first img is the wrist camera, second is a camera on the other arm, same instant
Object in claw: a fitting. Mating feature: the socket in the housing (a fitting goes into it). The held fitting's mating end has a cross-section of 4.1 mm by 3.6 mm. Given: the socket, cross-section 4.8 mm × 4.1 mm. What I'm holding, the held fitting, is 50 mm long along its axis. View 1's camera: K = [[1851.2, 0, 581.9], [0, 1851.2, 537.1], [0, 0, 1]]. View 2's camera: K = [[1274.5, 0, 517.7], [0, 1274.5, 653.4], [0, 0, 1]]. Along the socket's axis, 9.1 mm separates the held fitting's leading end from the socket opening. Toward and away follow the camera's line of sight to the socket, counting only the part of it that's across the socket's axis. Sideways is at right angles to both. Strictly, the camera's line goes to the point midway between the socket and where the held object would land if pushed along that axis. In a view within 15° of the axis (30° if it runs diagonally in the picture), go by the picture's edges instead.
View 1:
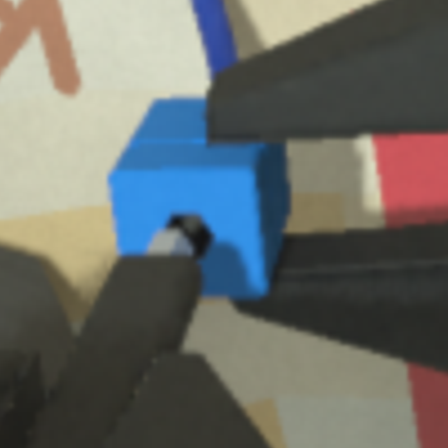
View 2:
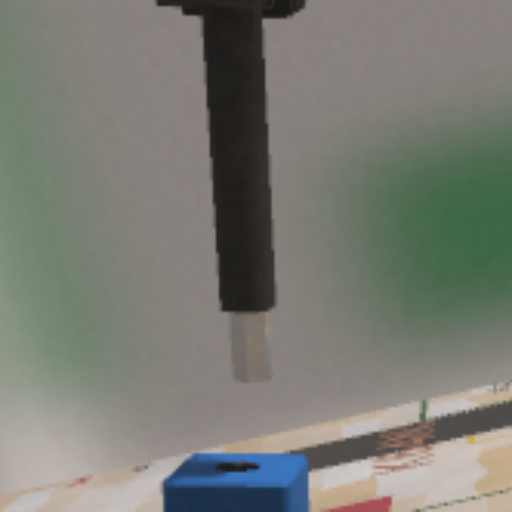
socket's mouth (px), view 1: (187, 236)
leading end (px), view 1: (170, 249)
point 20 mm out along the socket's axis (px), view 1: (150, 319)
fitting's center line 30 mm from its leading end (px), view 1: (108, 391)
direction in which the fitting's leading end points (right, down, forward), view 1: [-0.04, -0.49, 0.87]
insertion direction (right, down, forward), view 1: [-0.03, -0.49, 0.87]
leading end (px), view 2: (252, 379)
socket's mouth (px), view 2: (237, 466)
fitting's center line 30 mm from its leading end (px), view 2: (234, 53)
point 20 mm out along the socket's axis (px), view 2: (225, 266)
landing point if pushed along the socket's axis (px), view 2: (257, 467)
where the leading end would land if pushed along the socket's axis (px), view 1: (186, 214)

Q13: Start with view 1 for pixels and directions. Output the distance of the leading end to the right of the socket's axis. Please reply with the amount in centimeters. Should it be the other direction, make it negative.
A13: -0.09

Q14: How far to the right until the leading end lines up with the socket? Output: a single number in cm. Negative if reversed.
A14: +0.09

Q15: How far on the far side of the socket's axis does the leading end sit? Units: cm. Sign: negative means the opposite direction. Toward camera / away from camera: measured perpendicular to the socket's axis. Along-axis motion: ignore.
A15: -0.19
